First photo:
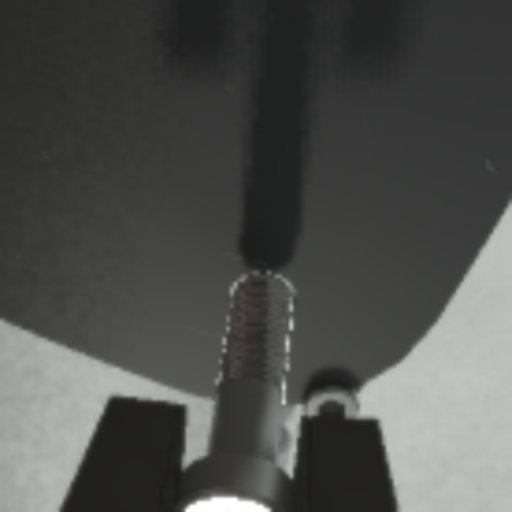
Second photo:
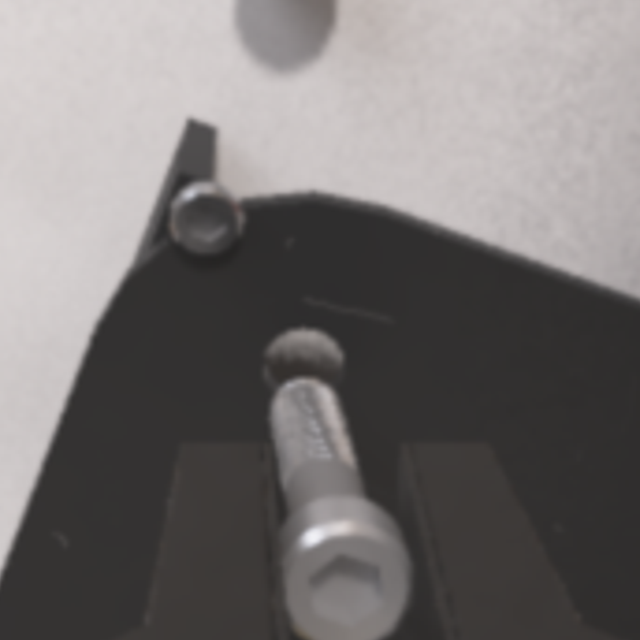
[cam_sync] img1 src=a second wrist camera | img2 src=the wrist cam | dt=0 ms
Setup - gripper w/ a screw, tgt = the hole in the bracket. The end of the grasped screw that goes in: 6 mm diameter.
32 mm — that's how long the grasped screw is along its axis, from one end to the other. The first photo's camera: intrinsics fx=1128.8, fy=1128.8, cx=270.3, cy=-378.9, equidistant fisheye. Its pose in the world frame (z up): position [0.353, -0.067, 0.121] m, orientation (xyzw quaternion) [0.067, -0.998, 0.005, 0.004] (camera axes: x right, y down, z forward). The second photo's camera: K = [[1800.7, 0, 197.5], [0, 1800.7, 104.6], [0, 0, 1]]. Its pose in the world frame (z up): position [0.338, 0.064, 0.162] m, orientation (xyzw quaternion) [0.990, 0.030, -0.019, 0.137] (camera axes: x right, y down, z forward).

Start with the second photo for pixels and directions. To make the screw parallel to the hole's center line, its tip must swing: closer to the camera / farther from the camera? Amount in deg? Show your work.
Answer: If it were straight, the screw would be seen about 25° from end-on
It's seen about 22° from end-on
Its rear end leans 25 - 22 = 3° closer to the camera, so its tip points farther from the camera
So: 3° closer
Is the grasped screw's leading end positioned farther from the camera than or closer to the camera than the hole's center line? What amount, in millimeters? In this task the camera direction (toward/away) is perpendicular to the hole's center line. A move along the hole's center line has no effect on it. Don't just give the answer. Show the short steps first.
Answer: The second photo: tip at (305, 410), hole at (303, 367)
The first photo: tip at (263, 294), hole at (262, 299)
Let g be the gap along the axis, d the offset away from the second photo's camera, and s the offset to the right in the second photo
s ≈ 0.0 mm
In the second photo it looks 3.6 mm out along the axis: 0.41 g + 0.91 d = 3.6
In the first photo it looks -0.5 mm out along the axis: 0.56 g - 0.83 d - 0.03 s = -0.5
Solving: g = 3.0 mm, d = 2.6 mm
So: 2.6 mm farther
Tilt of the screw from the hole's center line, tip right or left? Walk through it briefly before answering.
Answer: Tip at (305, 410)
30 mm back along its center line: (342, 573)
If it were straight, that would be at (310, 601)
The difference has a component of 32.8 px right
At about 14.72 px/mm, that's 32.8 / 14.72 = 2.2 mm
Its rear end leans asin(2.2 / 30) = 4° that way, so its tip points left
So: Left
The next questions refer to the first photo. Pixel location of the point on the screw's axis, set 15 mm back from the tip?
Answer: (250, 391)
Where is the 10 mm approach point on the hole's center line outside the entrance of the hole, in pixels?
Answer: (262, 354)
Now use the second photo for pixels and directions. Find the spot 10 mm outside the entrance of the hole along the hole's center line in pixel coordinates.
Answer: (305, 418)
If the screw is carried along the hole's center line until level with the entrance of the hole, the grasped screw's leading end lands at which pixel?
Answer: (304, 395)
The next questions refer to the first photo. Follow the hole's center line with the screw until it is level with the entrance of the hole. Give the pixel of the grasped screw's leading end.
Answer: (263, 279)
